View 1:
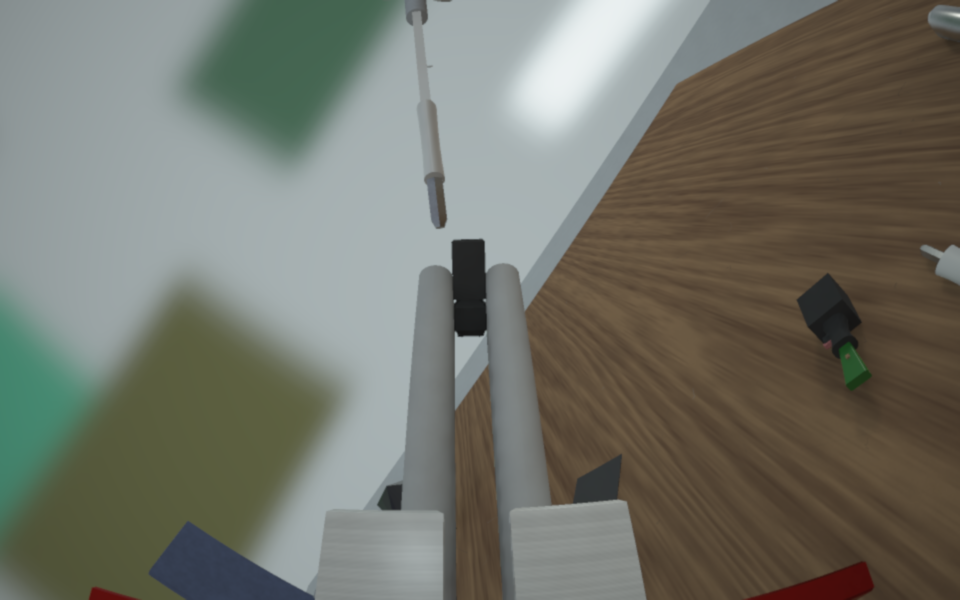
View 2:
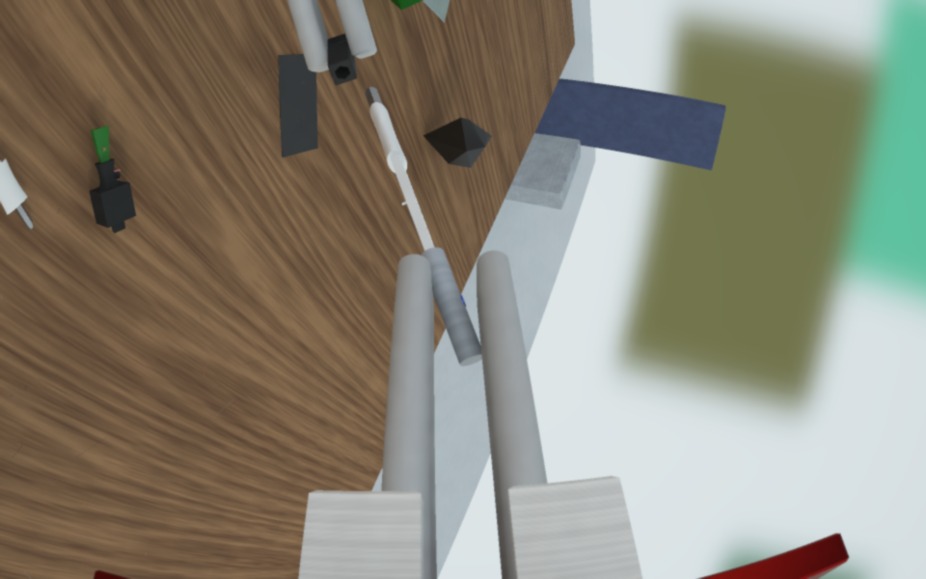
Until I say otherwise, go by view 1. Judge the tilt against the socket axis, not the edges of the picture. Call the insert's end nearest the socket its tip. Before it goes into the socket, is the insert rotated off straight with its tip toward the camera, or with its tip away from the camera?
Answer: It's rotated with its tip toward the camera.
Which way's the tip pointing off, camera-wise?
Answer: Toward the camera.
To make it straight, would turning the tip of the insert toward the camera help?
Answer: No
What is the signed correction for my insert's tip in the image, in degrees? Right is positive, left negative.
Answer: -5.3°
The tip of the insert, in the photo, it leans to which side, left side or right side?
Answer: right
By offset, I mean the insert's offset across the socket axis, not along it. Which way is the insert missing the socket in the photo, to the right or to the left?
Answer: It's missing it to the left.
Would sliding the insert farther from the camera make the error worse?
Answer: Yes
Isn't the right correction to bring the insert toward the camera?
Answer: Yes
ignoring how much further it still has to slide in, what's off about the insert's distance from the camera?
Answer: it's too far
